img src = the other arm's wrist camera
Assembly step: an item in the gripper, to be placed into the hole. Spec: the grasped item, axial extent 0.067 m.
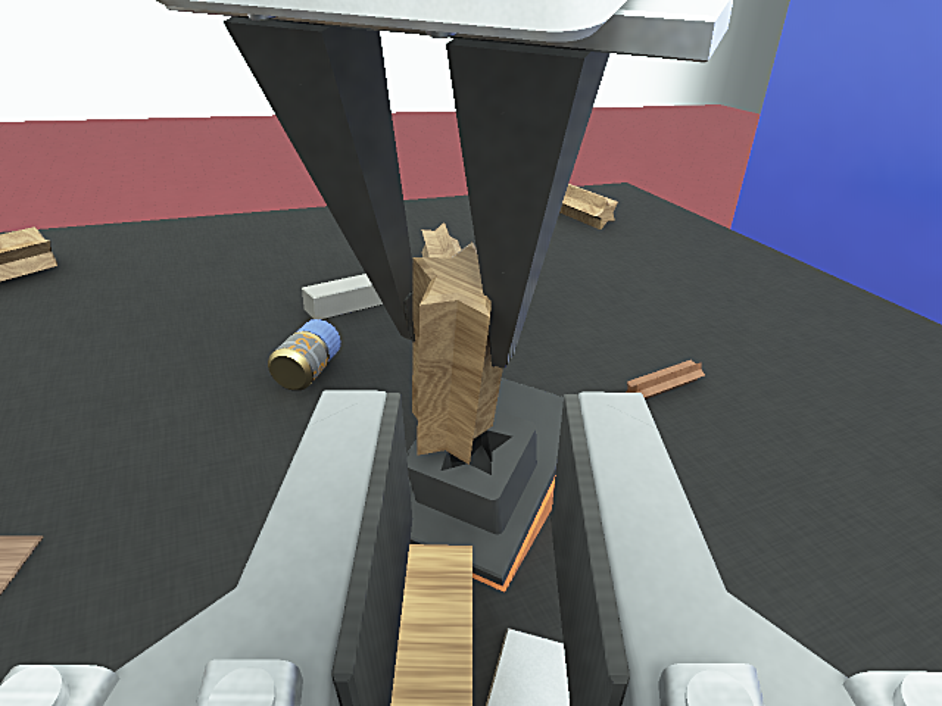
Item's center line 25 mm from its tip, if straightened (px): x=439, y=378
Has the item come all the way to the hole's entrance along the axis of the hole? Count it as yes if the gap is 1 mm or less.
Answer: No
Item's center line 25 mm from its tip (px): x=454, y=383
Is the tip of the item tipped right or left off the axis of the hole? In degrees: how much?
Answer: 8.7° left
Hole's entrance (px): x=471, y=444
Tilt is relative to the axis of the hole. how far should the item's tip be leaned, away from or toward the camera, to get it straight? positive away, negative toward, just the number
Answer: -5.5°
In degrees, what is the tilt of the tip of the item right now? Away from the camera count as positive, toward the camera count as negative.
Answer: +5.5°
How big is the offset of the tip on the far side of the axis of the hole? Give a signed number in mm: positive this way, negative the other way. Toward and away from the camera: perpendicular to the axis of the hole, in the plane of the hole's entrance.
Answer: -1
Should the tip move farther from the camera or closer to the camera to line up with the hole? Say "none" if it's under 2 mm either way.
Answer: none
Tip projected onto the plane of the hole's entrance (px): x=453, y=451
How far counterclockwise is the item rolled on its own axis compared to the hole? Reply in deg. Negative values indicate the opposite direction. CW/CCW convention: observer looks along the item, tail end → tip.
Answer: -0.4
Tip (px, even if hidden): x=449, y=432
